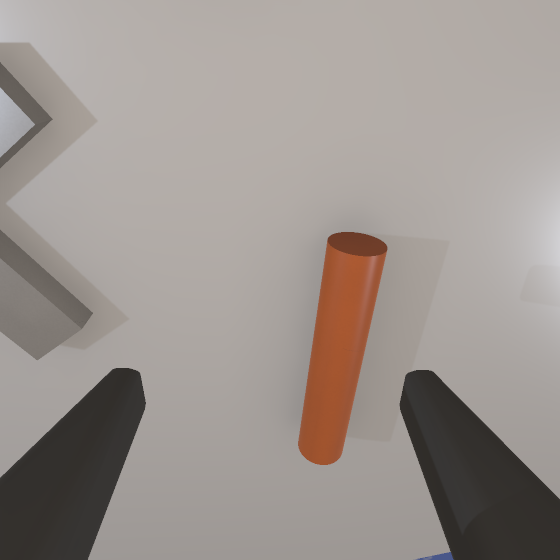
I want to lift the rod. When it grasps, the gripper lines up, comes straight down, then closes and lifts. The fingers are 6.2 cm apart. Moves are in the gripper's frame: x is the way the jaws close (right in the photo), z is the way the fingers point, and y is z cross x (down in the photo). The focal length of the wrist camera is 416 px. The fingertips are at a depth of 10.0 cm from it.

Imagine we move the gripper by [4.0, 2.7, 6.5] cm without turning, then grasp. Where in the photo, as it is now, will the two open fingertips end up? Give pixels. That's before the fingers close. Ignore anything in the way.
[296, 325] and [447, 327]

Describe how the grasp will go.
It slips out as the fingers close.
